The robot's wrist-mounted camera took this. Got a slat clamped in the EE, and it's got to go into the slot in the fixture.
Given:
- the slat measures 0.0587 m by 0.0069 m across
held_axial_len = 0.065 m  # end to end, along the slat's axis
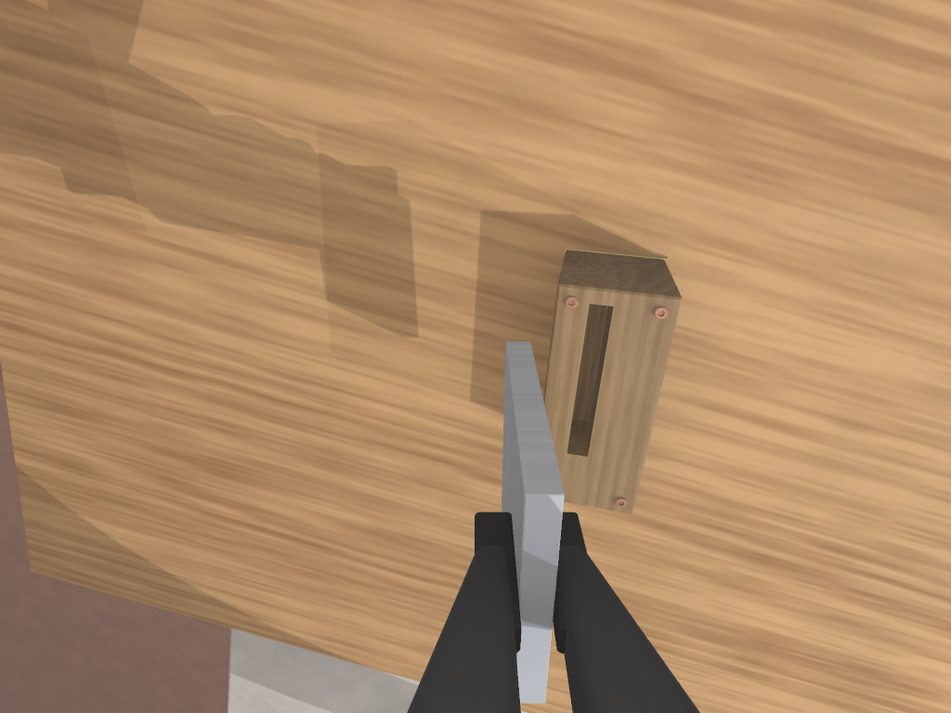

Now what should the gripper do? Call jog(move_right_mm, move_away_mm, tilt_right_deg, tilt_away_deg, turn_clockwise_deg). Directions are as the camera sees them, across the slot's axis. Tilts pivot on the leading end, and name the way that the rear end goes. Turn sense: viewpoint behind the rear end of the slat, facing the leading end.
jog(21.4, -2.3, -12, -1, 3)

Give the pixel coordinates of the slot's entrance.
(588, 385)

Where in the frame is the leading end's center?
(514, 428)

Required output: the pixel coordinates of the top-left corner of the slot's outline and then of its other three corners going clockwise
(589, 303), (613, 306), (587, 456), (566, 453)

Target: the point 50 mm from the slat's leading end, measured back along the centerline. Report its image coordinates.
(529, 554)

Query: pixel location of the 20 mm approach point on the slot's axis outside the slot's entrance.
(587, 412)

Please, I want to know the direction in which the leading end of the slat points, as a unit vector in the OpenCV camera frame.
[0.00, -0.44, 0.90]

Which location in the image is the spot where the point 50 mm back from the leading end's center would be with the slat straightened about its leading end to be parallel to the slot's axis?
(482, 544)

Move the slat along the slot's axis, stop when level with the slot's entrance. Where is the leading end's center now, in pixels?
(527, 380)
